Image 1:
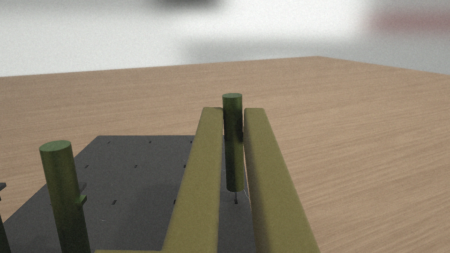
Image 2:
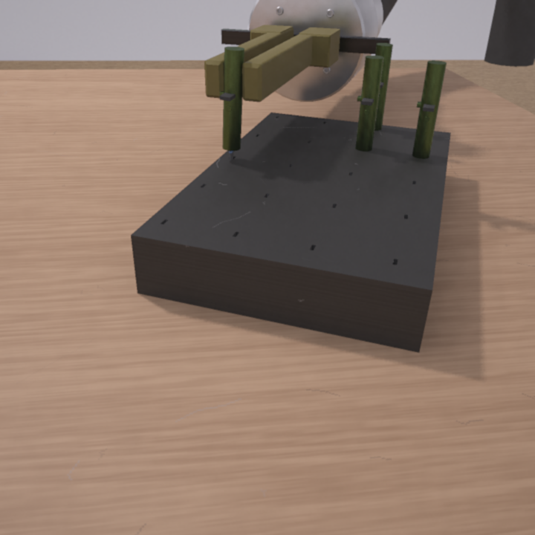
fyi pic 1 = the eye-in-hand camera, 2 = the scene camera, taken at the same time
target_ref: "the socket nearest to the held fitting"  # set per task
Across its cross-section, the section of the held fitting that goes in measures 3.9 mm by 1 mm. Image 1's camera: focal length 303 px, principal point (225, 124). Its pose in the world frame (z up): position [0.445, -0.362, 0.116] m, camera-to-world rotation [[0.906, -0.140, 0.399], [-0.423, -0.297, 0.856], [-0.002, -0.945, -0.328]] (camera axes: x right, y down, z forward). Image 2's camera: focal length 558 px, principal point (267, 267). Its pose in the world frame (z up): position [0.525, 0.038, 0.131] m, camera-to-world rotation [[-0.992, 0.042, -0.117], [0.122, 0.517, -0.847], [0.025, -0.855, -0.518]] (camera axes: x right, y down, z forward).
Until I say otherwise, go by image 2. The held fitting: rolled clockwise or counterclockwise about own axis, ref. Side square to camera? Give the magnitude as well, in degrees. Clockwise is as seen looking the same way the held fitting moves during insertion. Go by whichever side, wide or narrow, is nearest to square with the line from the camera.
Hard to tell from this view: probably between 57° clockwise and 6° counterclockwise. I'd look again from closer, or from another side.

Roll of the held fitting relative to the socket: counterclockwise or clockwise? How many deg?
Hard to tell from this view: probably between 38° clockwise and 10° counterclockwise. A closer look or another angle would help.

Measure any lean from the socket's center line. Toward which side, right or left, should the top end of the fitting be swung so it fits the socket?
left

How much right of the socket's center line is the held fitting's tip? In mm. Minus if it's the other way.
-1

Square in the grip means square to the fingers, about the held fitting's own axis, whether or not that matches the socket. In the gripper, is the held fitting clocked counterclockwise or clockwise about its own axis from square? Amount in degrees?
Can't tell exactly from this view: probably between 37° clockwise and 10° counterclockwise. A closer look or another angle would help.

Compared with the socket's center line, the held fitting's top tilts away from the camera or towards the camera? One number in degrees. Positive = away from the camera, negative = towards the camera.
-1

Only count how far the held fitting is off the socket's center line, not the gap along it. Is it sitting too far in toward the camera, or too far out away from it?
Too far in toward the camera

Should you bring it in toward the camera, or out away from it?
Out away from it
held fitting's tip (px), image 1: (235, 197)
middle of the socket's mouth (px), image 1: (236, 201)
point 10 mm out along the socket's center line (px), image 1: (236, 184)
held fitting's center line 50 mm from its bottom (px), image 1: (232, 105)
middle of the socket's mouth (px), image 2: (233, 157)
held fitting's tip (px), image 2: (231, 159)
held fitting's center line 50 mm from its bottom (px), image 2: (234, 59)
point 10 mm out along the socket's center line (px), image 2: (233, 139)
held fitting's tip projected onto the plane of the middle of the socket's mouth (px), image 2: (231, 159)
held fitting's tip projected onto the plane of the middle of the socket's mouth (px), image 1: (235, 198)
